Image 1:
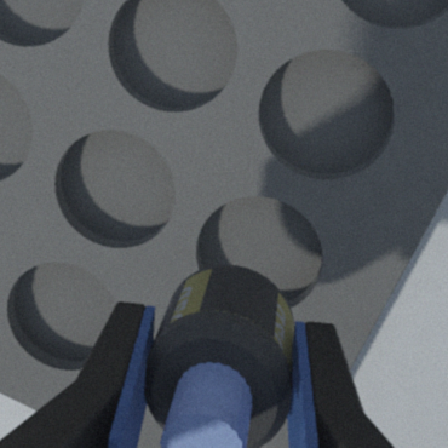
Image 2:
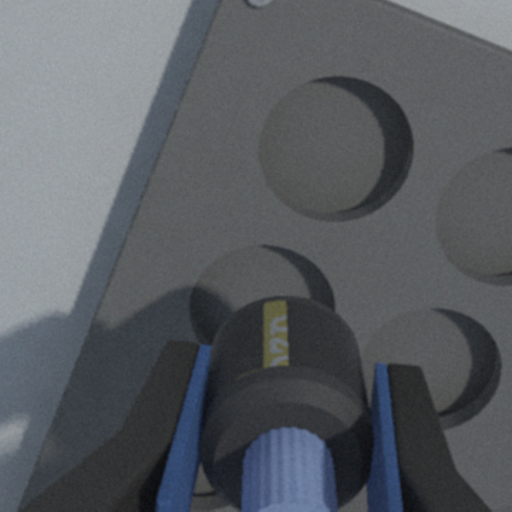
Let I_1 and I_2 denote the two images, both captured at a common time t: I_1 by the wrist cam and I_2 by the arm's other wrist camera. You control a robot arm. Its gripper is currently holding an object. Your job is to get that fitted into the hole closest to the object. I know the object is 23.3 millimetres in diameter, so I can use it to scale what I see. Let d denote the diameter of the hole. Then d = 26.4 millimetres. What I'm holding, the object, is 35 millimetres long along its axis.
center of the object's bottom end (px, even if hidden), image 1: (231, 318)
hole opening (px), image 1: (258, 256)
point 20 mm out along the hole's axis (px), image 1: (249, 305)
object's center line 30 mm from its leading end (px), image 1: (207, 426)
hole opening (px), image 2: (262, 311)
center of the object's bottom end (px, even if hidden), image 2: (284, 353)
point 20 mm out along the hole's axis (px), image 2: (262, 381)
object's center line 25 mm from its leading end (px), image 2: (288, 474)
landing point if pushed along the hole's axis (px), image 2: (282, 292)
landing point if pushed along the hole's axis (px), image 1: (241, 272)

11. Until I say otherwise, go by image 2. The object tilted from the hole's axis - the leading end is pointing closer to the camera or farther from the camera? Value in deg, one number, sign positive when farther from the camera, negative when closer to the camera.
-1

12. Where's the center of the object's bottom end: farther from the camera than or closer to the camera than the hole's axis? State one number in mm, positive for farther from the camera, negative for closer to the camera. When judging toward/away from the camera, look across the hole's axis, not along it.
-4

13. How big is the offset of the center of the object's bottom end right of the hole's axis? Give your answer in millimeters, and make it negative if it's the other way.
4

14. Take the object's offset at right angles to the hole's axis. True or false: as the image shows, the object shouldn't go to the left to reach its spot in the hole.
False

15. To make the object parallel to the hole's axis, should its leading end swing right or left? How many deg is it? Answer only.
0°

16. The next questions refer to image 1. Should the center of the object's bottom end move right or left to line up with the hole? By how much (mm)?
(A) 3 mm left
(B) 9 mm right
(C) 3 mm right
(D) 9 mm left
C
